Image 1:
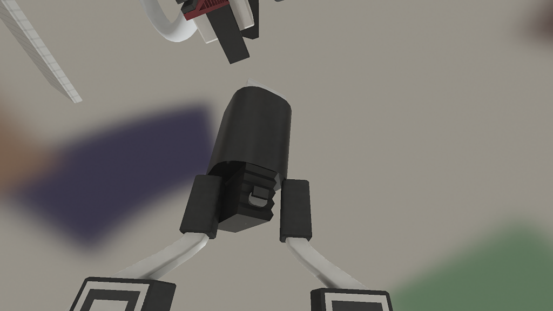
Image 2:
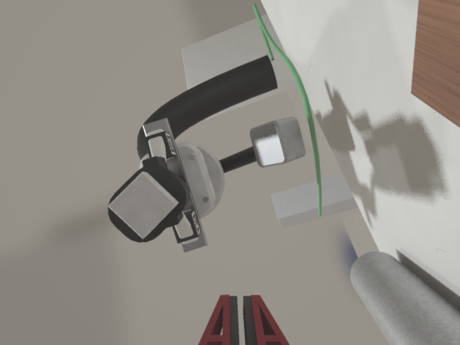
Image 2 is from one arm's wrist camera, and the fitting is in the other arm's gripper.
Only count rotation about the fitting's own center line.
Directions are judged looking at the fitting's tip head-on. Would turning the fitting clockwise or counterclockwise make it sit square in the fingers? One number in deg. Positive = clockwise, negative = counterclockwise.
28

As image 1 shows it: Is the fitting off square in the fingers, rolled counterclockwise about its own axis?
no
